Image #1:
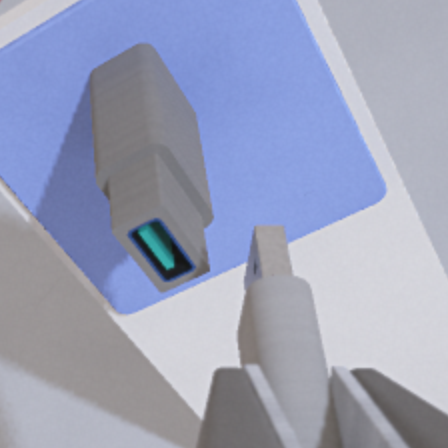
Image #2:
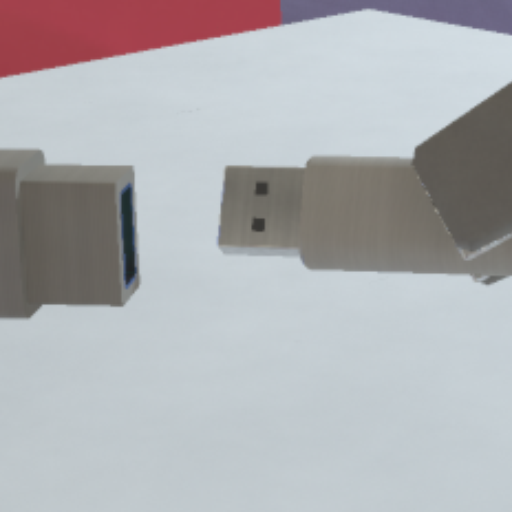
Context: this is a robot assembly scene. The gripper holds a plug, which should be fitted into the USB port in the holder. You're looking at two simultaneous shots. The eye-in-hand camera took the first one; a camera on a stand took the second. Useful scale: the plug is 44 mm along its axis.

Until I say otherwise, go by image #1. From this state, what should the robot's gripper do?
Turn the plug 33° counterclockwise, as seen from its tail end. Shift the plug 1.55 cm left and 0.46 cm away from the camera. Then push it straight in.

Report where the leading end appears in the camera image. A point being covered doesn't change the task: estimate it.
(263, 254)

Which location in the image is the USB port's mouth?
(162, 251)

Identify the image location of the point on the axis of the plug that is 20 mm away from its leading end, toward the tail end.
(279, 353)

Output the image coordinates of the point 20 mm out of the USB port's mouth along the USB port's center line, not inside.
(173, 341)

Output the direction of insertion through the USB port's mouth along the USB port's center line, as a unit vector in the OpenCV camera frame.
[-0.04, -0.80, 0.60]

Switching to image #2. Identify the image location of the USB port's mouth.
(128, 235)

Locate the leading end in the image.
(224, 210)

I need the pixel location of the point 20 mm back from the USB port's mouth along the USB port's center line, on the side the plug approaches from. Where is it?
(274, 238)

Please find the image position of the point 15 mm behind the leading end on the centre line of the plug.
(328, 212)

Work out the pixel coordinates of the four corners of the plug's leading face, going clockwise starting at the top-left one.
(224, 164), (231, 174), (223, 255), (216, 246)

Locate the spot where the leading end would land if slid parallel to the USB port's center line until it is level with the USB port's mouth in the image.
(157, 208)

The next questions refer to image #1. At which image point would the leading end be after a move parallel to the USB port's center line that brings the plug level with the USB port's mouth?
(254, 211)

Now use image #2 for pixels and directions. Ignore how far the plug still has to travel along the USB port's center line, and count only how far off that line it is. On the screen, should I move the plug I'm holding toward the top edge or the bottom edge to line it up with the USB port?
bottom
